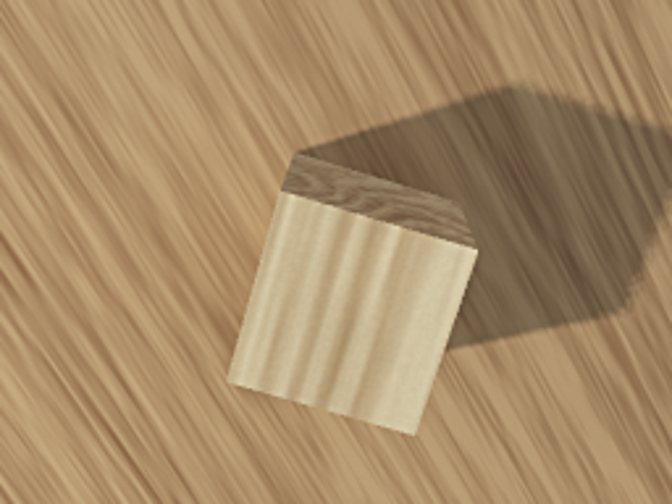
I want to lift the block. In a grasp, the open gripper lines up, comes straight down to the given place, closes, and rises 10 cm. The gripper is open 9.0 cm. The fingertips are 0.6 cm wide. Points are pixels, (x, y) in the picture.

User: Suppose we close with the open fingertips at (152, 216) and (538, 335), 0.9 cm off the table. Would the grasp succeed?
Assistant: Yes.
